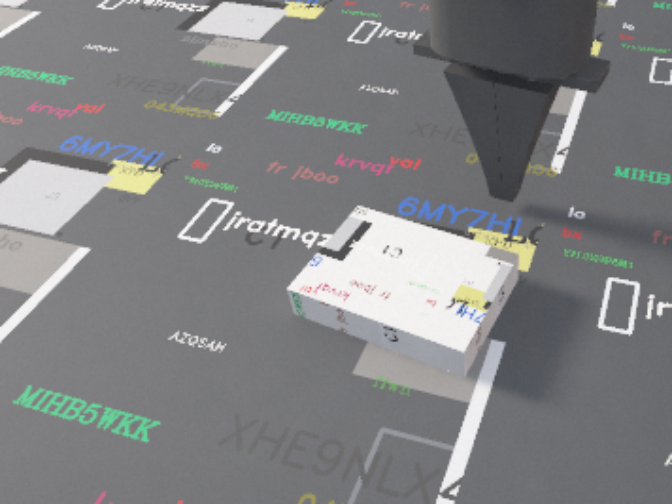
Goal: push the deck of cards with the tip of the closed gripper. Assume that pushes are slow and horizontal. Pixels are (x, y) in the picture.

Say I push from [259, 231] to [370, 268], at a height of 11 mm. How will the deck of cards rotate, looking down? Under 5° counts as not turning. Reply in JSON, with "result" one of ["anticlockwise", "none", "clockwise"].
{"result": "none"}
